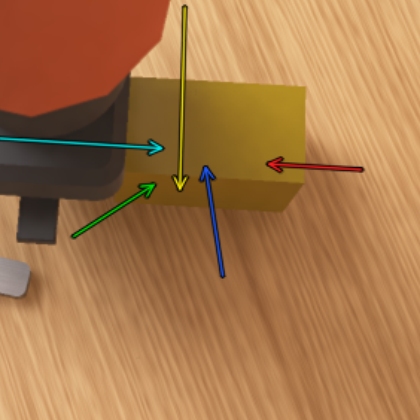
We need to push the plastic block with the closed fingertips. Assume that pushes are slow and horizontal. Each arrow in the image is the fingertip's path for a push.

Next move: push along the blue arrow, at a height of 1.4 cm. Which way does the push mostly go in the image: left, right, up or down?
up

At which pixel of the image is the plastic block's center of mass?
[205, 147]

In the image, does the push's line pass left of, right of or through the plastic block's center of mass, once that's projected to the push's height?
Through it

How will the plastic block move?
It slides along with almost no turn.
